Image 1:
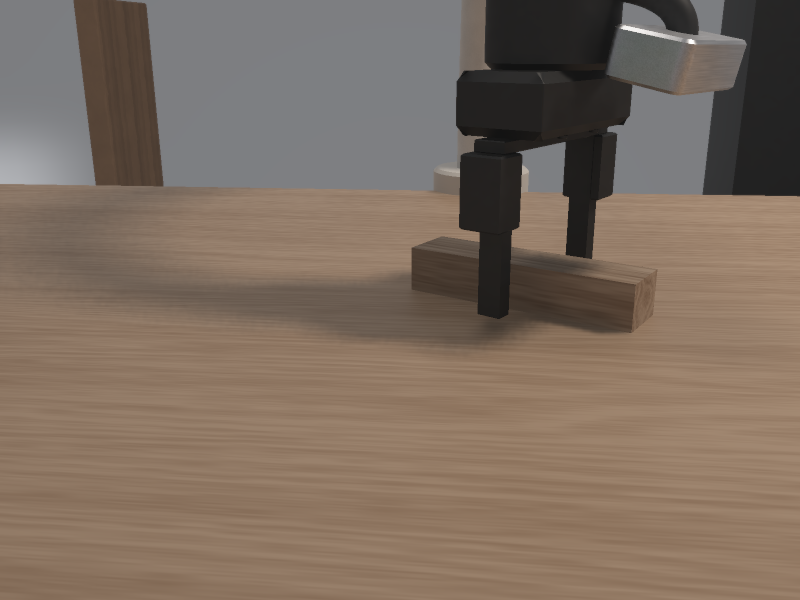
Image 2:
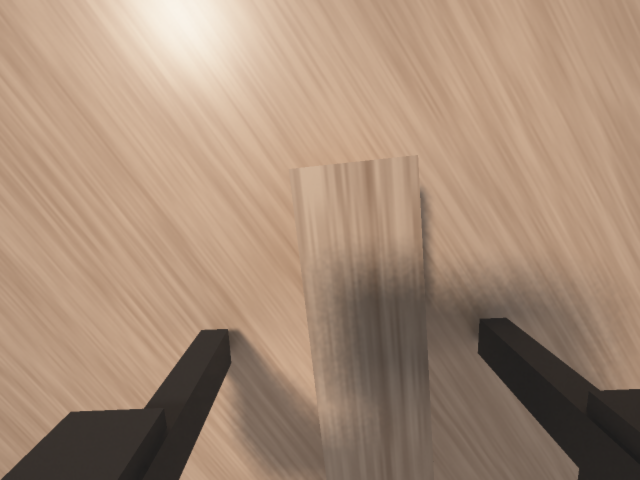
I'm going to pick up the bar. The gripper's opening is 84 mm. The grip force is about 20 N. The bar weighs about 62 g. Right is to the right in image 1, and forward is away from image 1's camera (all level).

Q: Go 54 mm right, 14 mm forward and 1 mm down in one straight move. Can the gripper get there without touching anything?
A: No
